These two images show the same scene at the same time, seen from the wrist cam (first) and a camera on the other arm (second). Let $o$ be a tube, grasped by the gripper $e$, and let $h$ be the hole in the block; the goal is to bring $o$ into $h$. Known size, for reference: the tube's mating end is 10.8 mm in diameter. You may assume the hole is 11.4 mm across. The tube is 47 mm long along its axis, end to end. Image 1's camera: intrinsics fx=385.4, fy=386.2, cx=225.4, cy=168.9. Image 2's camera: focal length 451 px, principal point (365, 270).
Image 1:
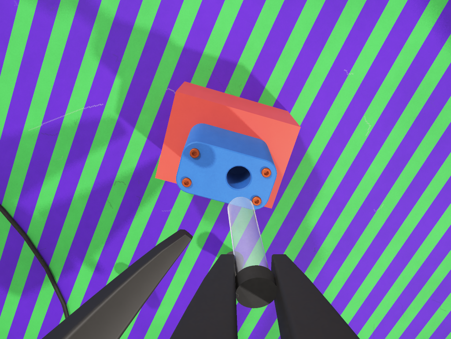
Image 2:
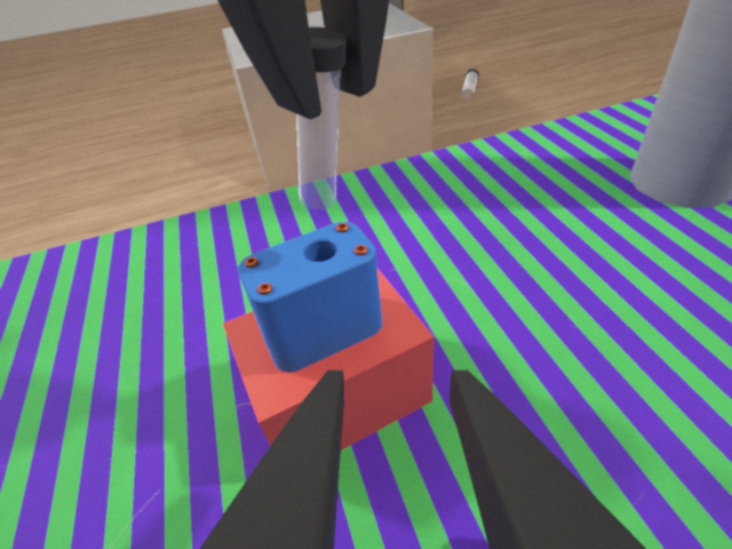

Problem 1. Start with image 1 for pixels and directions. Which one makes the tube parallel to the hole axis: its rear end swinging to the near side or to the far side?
Near side
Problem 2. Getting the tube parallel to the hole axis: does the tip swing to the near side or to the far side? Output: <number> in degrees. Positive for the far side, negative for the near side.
10
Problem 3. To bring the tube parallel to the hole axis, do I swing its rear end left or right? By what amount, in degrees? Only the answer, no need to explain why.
3° left
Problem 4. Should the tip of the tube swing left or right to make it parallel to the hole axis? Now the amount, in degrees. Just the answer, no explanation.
3° right
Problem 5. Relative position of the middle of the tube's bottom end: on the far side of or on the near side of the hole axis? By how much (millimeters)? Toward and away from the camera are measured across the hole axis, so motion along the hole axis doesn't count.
4.2 mm to the far side
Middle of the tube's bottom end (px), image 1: (240, 206)
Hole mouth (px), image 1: (238, 178)
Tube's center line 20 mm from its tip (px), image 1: (246, 237)
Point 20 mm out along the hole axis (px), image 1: (240, 195)
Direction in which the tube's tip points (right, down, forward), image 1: [-0.07, -0.48, 0.87]
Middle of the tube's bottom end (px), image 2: (317, 199)
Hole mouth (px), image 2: (320, 249)
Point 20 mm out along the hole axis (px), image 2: (310, 201)
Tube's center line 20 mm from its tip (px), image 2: (317, 141)
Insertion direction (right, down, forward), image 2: [0.09, 0.73, 0.68]
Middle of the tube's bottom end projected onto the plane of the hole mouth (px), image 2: (328, 255)
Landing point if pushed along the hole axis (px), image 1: (238, 186)
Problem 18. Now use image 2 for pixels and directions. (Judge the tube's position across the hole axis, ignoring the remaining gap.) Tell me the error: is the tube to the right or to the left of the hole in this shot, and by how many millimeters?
To the right, 2.2 millimeters
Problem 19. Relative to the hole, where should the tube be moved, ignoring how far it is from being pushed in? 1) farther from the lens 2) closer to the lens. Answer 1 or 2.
1
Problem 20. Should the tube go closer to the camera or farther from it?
Farther
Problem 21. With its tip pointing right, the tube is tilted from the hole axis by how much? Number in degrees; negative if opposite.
-9
